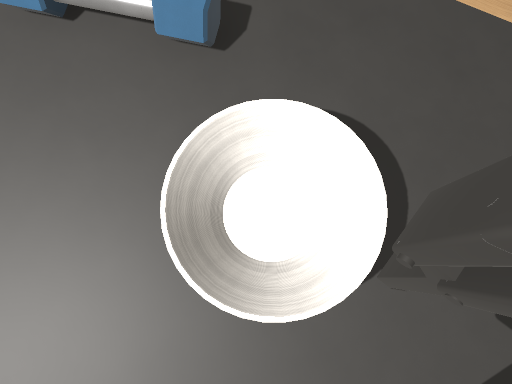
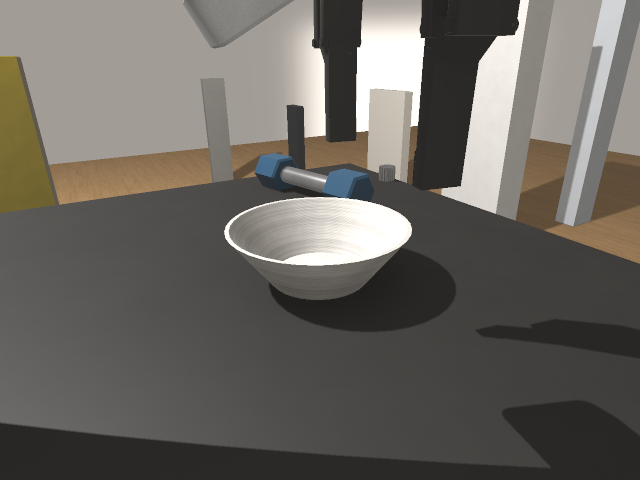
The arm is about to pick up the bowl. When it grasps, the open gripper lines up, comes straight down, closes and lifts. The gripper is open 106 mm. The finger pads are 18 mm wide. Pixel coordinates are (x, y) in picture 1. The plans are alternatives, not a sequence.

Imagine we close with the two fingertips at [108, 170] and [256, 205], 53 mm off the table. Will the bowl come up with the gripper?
No.

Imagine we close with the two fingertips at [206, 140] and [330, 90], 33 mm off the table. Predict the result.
A finger hits the bowl on the way in.
